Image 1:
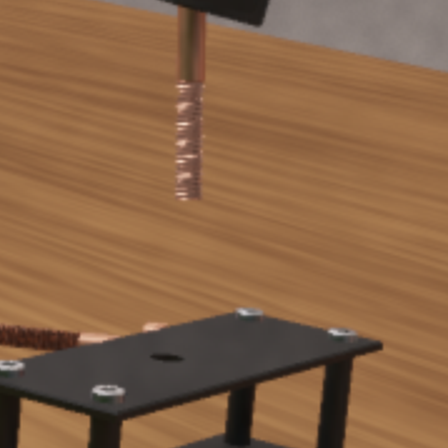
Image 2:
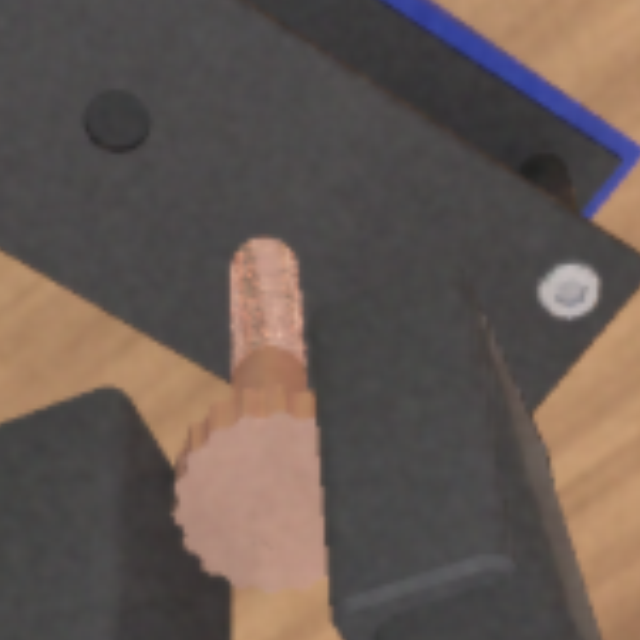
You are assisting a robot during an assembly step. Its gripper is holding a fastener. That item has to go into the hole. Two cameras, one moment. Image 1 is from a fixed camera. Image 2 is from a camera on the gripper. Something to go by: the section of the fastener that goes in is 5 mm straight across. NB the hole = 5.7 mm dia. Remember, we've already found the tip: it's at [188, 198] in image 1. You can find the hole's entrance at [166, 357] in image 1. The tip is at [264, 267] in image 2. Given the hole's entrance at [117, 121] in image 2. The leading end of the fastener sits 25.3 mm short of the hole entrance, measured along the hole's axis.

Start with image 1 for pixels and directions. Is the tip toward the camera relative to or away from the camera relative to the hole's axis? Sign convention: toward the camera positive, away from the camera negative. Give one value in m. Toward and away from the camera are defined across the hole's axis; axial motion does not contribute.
-0.013
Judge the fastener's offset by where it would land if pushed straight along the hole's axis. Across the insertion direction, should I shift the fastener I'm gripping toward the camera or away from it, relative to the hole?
I should shift it toward the camera.
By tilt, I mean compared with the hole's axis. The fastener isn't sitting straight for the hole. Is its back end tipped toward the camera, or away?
Away
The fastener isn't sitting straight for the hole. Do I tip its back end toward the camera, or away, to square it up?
Toward
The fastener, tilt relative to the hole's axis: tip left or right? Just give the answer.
Right
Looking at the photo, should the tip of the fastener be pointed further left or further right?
It should be pointed further left.
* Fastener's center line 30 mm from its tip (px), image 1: [191, 23]
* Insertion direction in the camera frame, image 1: [-0.08, 0.98, 0.20]
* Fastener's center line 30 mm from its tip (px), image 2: [272, 445]
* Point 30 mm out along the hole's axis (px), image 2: [84, 277]
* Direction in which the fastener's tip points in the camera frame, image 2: [0.00, -0.47, 0.88]
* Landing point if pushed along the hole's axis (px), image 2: [269, 136]
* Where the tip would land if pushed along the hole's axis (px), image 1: [175, 342]
